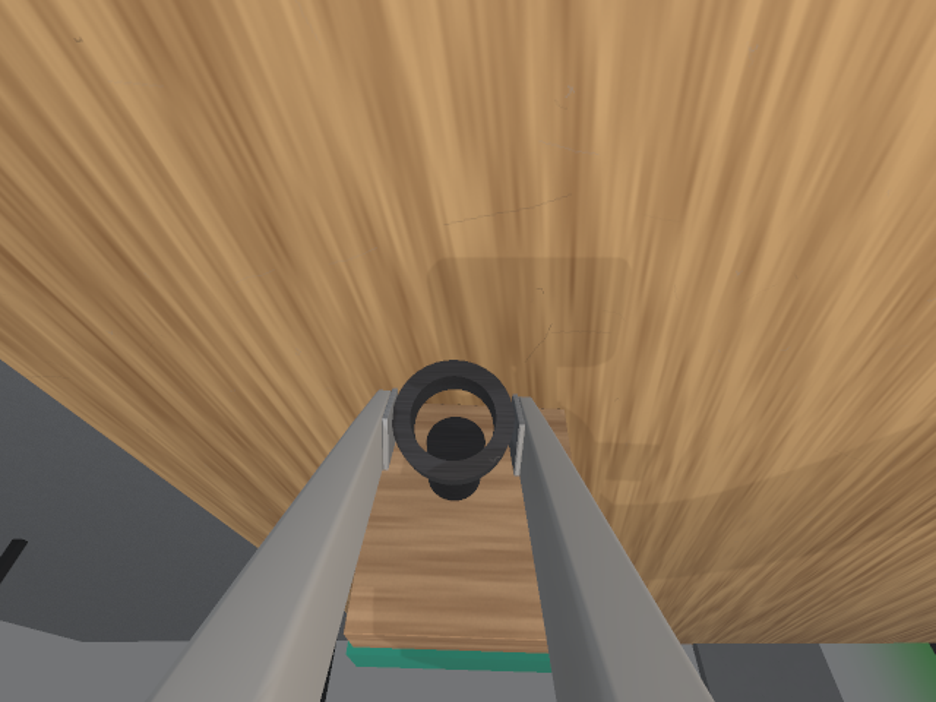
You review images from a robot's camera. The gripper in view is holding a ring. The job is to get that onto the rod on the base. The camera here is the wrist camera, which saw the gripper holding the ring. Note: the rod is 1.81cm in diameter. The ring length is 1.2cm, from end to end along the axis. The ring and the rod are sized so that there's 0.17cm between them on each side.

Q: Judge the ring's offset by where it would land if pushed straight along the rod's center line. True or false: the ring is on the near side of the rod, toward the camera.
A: True

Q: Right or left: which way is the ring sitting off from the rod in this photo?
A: left

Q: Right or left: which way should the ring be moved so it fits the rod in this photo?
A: right

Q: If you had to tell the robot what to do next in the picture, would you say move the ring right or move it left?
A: I'd say move it right.

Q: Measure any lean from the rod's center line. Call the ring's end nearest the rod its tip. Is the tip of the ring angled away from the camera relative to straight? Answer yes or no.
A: yes
